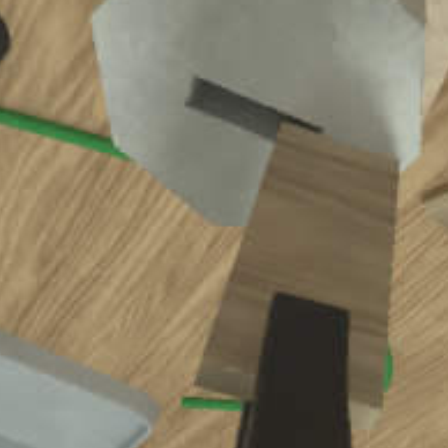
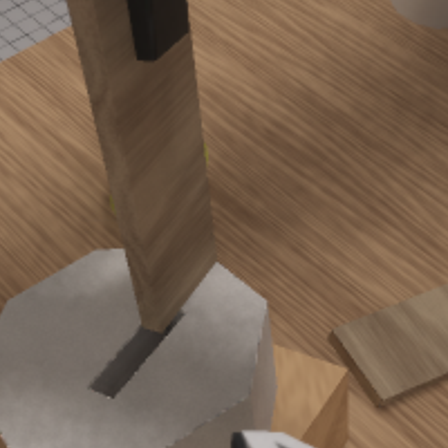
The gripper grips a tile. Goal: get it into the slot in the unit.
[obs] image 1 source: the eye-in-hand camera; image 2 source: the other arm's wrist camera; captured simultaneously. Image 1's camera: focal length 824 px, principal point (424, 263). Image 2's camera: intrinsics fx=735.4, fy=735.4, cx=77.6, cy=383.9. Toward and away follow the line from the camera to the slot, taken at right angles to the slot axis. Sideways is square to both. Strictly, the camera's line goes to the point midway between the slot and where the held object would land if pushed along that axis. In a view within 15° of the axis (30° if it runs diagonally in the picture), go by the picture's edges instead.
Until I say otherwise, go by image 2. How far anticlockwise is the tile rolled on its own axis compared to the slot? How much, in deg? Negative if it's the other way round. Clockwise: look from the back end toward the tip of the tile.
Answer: 4
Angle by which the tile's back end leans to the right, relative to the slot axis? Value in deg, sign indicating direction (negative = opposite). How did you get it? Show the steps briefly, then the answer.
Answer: Tip at (180, 293)
50 mm back along its center line: (153, 134)
If it were straight, that would be at (144, 136)
The difference has a component of 9.4 px to the right
At about 4.4 px/mm, that's 9.4 / 4.4 = 2.1 mm
Its back end leans asin(2.1 / 50) = 2° that way, so its tip points to the left
Final answer: 2
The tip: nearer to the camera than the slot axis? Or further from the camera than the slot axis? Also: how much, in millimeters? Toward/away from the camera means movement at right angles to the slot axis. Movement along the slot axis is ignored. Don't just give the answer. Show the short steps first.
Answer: Image 2: tip at (180, 293), slot at (137, 348)
Image 1: tip at (338, 151), slot at (254, 118)
Let g be the gap along the axis, d the offset away from image 2's camera, and s the offset to the right in image 2
s ≈ 15.3 mm
In image 2 it looks 11.1 mm out along the axis: 0.71 g + 0.71 d - 0.04 s = 11.1
In image 1 it looks -1.8 mm out along the axis: 0.44 g - 0.69 d + 0.58 s = -1.8
Solving: g = 0.6 mm, d = 15.9 mm
Final answer: Further, 15.9 mm
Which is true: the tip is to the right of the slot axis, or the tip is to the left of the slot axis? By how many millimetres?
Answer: Right, 15.3 mm
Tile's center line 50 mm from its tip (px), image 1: (315, 266)
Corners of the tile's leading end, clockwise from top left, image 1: (282, 120), (400, 160), (392, 180), (275, 141)
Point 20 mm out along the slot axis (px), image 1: (238, 153)
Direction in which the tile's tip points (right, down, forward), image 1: [0.01, -0.58, 0.81]
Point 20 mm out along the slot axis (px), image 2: (120, 294)
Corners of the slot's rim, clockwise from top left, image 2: (160, 304), (184, 312), (112, 397), (88, 386)
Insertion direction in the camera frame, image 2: [0.27, 0.64, 0.72]
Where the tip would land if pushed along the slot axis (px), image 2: (181, 295)
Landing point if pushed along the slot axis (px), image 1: (338, 150)
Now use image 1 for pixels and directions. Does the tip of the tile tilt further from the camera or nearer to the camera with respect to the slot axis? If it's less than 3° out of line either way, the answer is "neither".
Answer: neither
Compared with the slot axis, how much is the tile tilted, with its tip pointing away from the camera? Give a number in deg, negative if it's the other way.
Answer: -2
